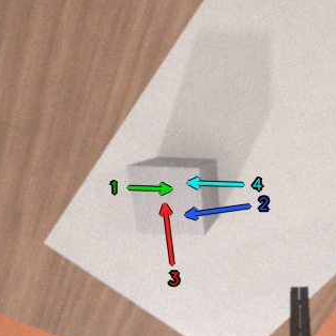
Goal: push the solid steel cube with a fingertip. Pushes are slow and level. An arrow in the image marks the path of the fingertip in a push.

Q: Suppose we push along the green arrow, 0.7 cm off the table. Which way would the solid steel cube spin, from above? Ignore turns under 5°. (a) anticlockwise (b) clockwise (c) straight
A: c

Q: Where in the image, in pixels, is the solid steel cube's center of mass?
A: [179, 194]

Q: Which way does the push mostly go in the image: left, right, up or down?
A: right
